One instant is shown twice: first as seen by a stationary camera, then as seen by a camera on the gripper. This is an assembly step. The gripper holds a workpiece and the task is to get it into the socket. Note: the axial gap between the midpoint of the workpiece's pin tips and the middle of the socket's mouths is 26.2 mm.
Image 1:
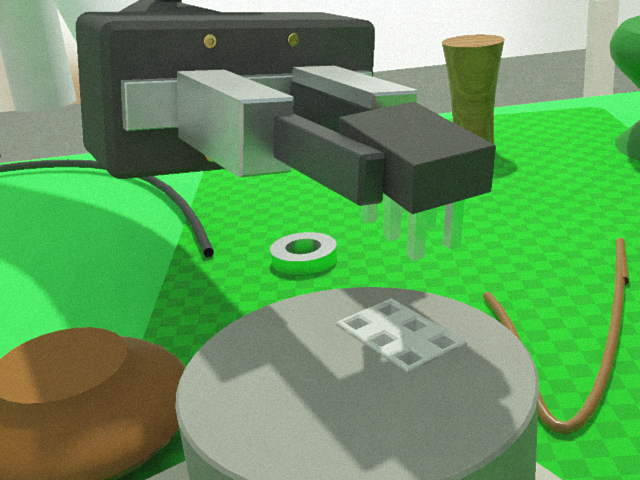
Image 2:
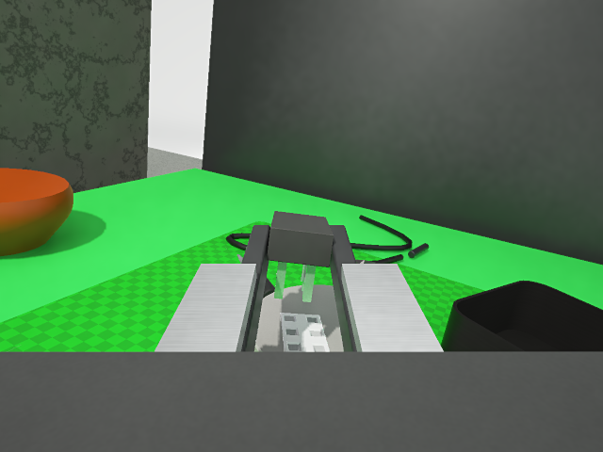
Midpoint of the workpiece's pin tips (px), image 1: (409, 231)
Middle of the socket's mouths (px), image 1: (399, 330)
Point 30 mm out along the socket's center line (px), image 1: (394, 236)
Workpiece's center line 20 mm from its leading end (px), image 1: (412, 167)
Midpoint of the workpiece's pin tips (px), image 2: (292, 288)
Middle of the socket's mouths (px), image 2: (303, 331)
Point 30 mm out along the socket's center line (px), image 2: (313, 276)
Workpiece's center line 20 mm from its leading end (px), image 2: (298, 245)
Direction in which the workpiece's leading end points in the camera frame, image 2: [-0.13, 0.97, 0.20]
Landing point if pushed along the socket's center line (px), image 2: (284, 337)
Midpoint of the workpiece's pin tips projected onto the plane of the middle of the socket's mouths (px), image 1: (412, 311)
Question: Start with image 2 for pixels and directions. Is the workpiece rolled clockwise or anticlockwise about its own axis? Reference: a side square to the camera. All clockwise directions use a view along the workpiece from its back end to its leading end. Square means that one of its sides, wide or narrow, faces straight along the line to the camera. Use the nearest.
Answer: Anticlockwise
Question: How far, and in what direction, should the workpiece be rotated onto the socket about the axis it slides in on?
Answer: 6 degrees counterclockwise
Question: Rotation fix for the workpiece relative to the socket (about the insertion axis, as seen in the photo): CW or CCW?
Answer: CCW
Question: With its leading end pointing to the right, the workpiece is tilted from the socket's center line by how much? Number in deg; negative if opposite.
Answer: +1
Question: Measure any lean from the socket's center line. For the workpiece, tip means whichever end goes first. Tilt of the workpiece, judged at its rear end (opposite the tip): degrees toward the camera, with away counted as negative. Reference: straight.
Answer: -7°
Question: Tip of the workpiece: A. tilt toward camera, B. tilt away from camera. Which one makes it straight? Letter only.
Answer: B
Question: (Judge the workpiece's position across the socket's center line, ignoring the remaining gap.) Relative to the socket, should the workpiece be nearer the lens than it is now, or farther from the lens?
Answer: Farther
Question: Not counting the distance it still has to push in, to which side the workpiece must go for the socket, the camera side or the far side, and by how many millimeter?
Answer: To the far side, 7.6 mm.
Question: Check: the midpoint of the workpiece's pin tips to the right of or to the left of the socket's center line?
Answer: Left
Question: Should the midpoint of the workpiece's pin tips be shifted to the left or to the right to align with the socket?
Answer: Right
